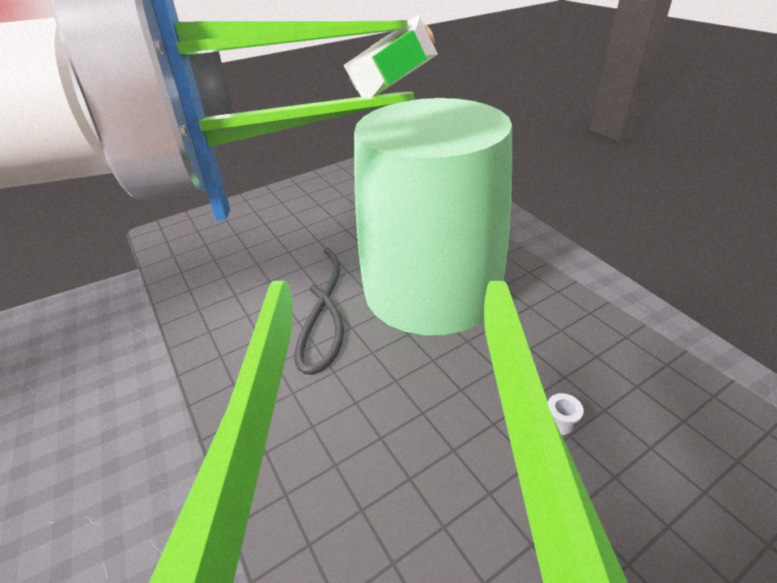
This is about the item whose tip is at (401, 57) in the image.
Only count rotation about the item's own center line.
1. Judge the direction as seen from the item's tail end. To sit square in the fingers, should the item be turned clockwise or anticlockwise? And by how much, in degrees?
Anticlockwise, 24.4 degrees
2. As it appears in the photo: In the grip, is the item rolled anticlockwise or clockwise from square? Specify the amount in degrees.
Anticlockwise, 24.4 degrees
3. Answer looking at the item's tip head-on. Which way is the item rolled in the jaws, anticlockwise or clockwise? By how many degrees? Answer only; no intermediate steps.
Anticlockwise, 24.4 degrees
